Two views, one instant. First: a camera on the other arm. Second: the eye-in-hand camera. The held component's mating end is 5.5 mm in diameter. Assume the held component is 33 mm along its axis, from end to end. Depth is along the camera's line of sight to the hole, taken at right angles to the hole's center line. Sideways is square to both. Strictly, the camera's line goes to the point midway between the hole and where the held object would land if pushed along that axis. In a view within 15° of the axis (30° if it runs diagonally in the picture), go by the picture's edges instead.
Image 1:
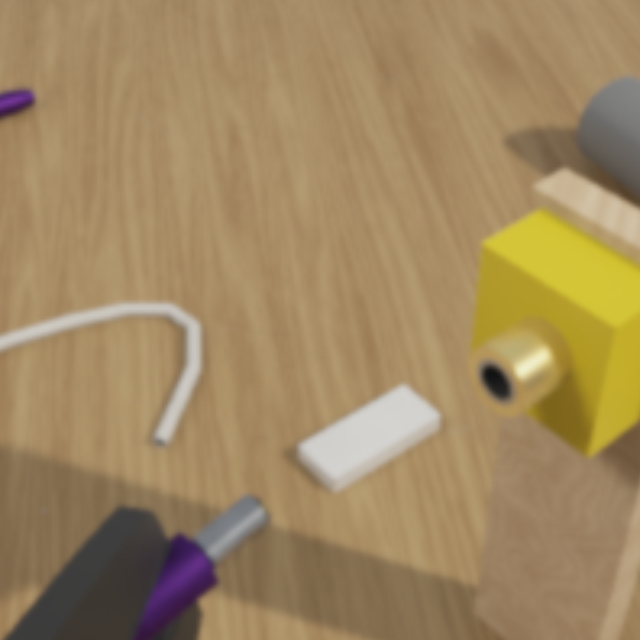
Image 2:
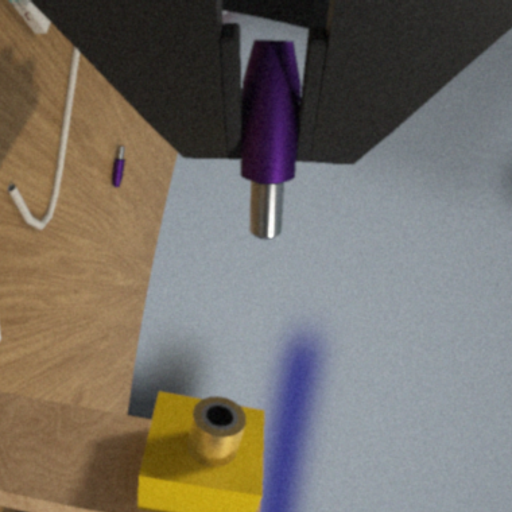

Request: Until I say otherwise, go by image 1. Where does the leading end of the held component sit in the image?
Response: x=262, y=506

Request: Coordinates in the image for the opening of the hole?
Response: x=496, y=382

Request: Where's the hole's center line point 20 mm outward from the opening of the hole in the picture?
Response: x=402, y=445

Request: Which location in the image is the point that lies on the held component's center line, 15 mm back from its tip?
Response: x=174, y=577

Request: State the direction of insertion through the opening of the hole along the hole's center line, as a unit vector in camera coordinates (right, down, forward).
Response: [0.74, -0.44, 0.52]

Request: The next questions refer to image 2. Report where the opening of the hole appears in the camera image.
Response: x=219, y=416

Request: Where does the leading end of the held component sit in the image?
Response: x=265, y=234

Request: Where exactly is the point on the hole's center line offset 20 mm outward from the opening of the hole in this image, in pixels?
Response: x=237, y=347

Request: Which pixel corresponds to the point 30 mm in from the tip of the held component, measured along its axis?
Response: x=272, y=60

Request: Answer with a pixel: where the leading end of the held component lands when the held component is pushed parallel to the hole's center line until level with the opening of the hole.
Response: x=221, y=402

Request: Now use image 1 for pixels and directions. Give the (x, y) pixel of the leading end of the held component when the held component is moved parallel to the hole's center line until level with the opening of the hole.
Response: x=475, y=366

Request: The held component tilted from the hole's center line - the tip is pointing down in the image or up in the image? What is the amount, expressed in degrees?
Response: Up, 6°

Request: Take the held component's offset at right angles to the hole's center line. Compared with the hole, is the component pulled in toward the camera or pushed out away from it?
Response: Pushed out

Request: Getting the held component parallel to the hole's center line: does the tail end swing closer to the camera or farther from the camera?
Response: Closer

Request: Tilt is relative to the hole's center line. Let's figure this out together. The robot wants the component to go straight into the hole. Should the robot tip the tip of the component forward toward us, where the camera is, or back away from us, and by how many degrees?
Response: Back away from us, 10 degrees.

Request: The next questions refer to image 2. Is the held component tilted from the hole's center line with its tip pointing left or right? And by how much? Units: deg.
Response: Right, 12°

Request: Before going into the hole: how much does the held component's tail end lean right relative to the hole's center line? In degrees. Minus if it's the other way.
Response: -12
